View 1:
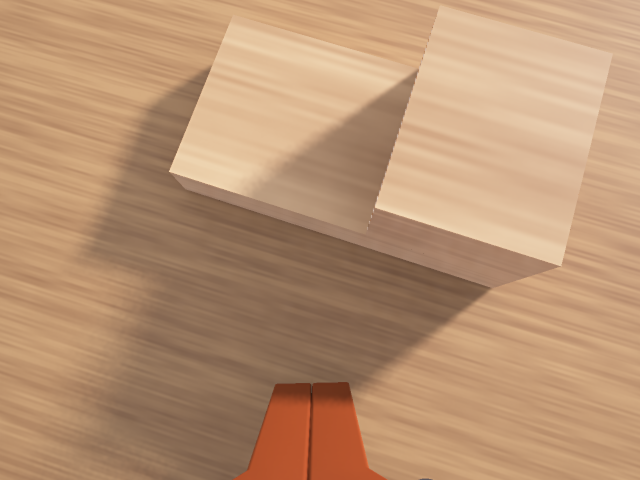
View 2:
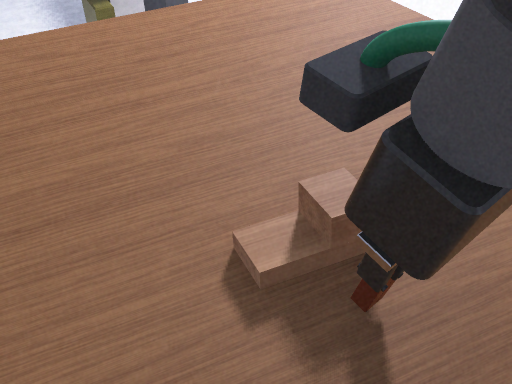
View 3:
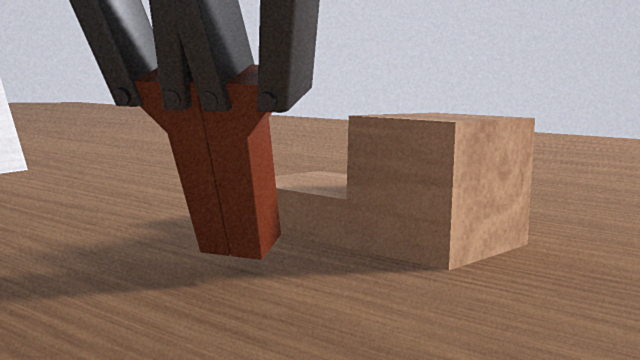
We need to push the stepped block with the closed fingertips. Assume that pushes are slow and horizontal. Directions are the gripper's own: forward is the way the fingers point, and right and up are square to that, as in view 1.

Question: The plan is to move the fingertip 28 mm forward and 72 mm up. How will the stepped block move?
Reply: It slides, and turns clockwise by about 40° (seen from above).

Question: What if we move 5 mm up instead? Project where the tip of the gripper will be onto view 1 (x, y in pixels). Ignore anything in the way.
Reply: [311, 388]

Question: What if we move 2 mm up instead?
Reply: [312, 401]

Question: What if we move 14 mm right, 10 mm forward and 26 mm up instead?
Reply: [361, 298]

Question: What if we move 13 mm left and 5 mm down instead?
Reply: [265, 424]
